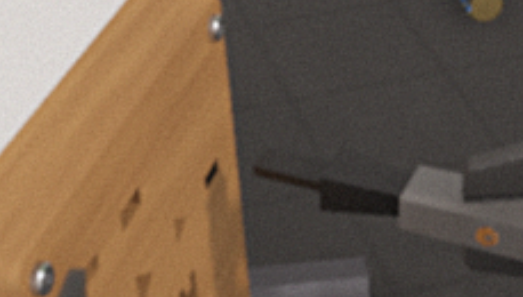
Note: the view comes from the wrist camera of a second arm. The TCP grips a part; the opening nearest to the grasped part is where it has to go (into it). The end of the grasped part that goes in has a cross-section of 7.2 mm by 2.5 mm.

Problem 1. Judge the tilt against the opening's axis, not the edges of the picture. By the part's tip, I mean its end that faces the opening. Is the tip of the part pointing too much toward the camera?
No

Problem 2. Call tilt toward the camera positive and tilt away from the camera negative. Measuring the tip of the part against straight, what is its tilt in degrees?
-3.7°

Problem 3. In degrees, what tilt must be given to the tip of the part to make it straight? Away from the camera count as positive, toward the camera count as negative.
-3.7°

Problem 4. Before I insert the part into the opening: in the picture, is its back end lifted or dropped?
Dropped

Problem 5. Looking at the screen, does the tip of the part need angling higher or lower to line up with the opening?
Lower

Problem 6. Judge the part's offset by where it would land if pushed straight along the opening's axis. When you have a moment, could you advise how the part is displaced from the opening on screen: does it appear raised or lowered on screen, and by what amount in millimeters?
Raised, 4 mm

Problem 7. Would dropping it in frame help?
Yes
